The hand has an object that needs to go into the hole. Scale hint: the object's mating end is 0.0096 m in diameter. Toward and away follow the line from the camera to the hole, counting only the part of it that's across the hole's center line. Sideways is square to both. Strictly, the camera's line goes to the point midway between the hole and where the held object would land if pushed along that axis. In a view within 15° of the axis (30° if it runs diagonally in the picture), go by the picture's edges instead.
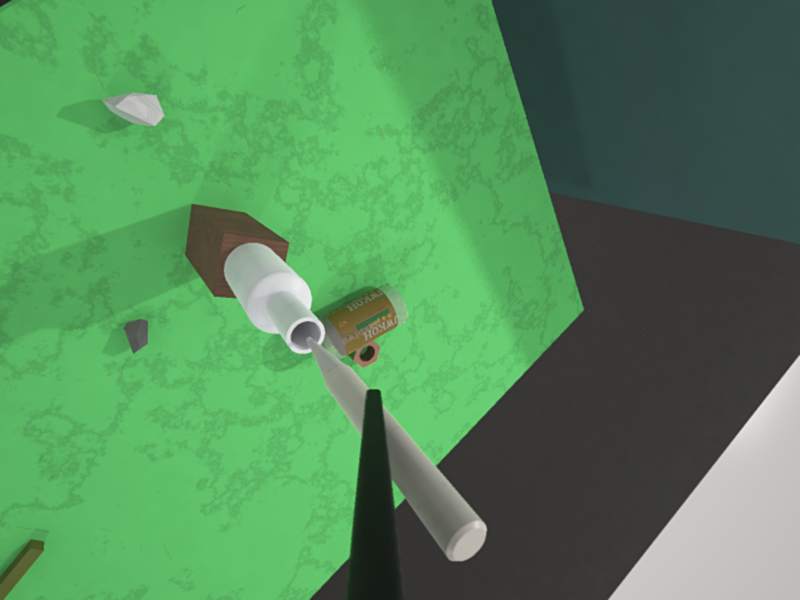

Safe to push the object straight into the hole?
Yes. It's lined up and straight, so push it straight in.
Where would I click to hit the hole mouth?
(306, 335)
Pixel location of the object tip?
(308, 339)
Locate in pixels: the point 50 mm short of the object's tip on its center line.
(360, 405)
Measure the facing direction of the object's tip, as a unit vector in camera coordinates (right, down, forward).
[-0.48, -0.36, 0.80]
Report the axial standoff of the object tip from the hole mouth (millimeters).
2 mm
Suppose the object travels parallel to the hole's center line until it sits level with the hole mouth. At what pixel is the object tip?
(307, 337)
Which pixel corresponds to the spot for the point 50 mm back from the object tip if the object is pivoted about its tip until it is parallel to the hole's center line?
(360, 403)
